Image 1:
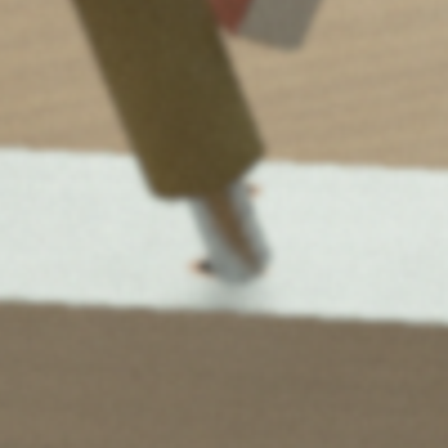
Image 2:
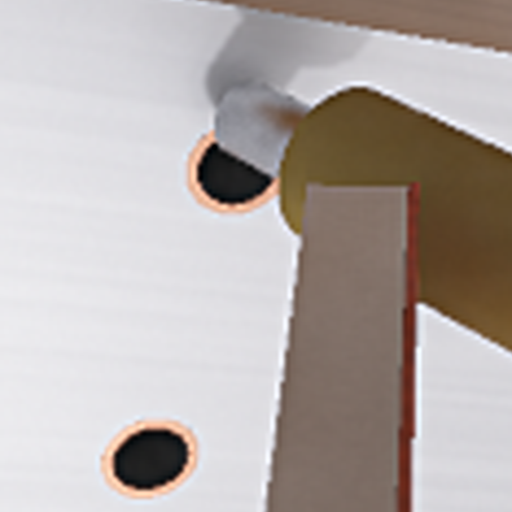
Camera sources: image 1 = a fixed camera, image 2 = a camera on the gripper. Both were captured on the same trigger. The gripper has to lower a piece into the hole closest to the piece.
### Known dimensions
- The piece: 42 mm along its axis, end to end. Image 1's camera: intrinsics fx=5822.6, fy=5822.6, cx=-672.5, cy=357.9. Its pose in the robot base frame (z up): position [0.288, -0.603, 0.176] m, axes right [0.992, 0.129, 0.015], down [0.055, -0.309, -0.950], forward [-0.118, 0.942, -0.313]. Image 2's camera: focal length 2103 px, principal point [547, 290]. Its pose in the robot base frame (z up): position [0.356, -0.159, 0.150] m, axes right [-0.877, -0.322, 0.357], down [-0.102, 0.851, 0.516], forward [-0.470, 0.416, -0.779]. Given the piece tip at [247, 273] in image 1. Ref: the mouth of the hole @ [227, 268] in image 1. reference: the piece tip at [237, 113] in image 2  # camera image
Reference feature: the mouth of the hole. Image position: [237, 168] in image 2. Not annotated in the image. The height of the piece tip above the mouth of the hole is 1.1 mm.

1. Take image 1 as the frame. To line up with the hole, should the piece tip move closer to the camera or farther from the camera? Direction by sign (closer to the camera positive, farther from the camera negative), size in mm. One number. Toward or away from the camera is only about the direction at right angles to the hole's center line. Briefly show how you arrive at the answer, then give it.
Image 1: tip at [247, 273], hole at [227, 268]
Image 2: tip at [237, 113], hole at [237, 168]
Let g be the gap along the axis, d the offset away from image 1's camera, and s the offset to the right in image 1
s ≈ 1.8 mm
In image 1 it looks -0.3 mm out along the axis: 0.96 g + 0.29 d = -0.3
In image 2 it looks 1.8 mm across the axis (right is positive): -0.66 d - 0.75 s = 1.8
Solving: g = 1.1 mm, d = -4.8 mm
Answer: -4.8
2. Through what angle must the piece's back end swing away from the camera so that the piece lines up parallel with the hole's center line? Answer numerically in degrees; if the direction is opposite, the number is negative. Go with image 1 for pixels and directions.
+11
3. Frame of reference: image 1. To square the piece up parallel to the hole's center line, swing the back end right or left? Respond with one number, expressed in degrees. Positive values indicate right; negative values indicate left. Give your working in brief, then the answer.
Tip at [247, 273]
20 mm back along its center line: [171, 82]
If it were straight, that would be at [262, 56]
The difference has a component of 88.2 px left
At about 11.53 px/mm, that's 88.2 / 11.53 = 7.6 mm
Its back end leans asin(7.6 / 20) = 22° that way, so its tip points right
Answer: +22
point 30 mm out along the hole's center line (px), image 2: [359, 401]
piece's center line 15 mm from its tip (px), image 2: [382, 186]
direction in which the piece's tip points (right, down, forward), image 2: [-0.72, -0.37, 0.59]
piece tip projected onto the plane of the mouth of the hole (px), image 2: [233, 106]
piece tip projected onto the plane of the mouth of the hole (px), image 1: [246, 285]
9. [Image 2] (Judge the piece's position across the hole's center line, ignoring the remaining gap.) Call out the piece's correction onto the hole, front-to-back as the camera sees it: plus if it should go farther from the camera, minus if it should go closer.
+4.7 mm
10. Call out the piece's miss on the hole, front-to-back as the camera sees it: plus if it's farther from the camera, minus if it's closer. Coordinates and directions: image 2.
-4.7 mm
